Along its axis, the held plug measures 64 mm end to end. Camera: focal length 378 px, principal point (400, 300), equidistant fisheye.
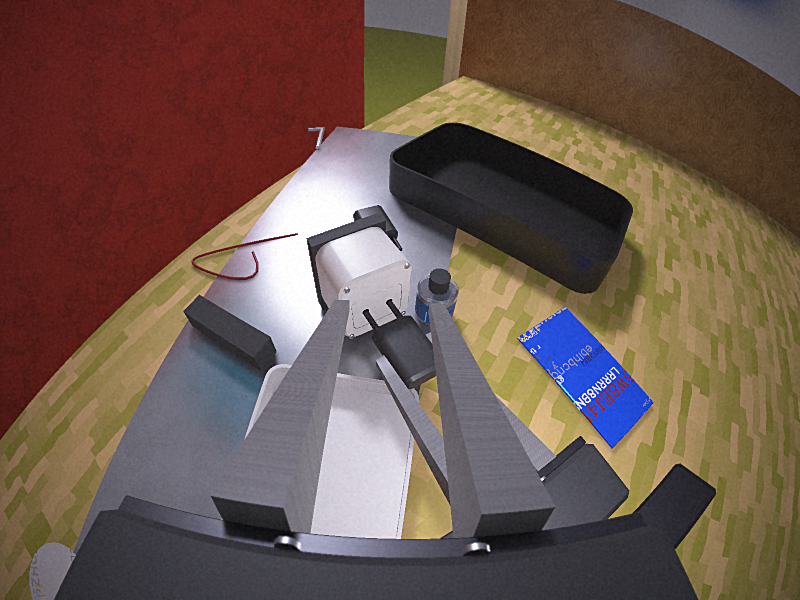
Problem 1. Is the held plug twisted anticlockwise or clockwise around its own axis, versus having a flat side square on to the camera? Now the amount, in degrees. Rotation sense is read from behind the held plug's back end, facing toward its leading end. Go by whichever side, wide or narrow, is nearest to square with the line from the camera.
Clockwise, 20.3°
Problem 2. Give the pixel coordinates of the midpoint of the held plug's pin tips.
(377, 307)
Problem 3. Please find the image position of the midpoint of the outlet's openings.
(377, 306)
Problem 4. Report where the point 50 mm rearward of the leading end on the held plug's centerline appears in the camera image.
(414, 360)
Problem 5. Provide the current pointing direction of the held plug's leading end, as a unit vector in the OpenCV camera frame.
[-0.51, -0.68, 0.52]
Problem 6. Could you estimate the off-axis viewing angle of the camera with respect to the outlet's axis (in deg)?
57.2°
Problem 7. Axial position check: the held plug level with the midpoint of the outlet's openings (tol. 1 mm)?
Yes
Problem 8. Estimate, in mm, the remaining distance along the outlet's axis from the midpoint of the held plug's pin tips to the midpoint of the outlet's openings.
0.2 mm
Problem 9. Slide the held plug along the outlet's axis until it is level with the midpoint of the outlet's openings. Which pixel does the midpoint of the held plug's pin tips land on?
(377, 307)
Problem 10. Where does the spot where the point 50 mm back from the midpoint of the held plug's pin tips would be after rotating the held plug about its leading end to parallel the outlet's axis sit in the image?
(414, 360)
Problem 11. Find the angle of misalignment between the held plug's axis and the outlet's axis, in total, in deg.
0.2°
